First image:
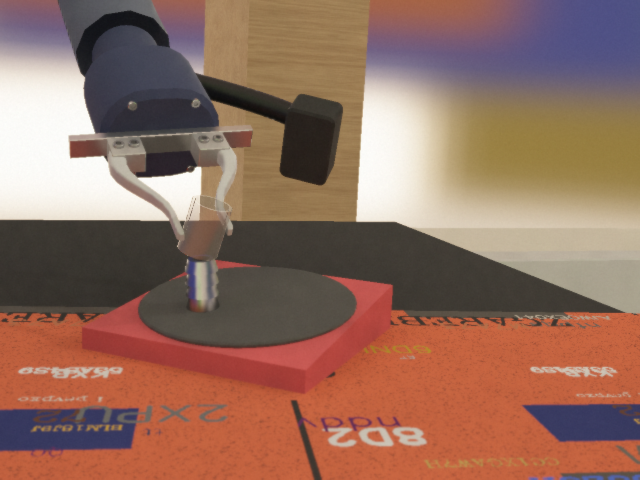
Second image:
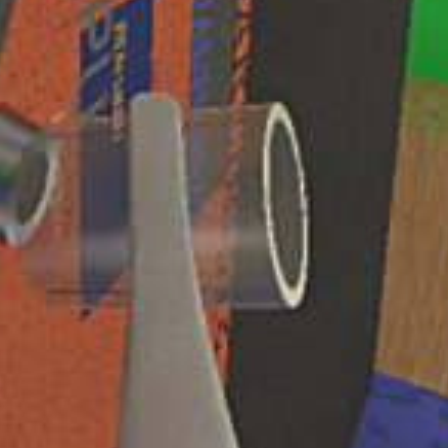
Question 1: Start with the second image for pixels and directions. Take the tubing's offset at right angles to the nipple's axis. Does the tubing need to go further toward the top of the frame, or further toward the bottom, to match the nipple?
Further toward the top
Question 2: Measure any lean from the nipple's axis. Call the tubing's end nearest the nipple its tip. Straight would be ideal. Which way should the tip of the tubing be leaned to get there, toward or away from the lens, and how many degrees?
Toward the lens, 7°
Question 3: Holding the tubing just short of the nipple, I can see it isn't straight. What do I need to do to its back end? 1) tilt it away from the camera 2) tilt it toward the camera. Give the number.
1
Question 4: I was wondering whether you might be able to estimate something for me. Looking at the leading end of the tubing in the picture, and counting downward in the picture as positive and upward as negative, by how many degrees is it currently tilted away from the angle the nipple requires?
+17°
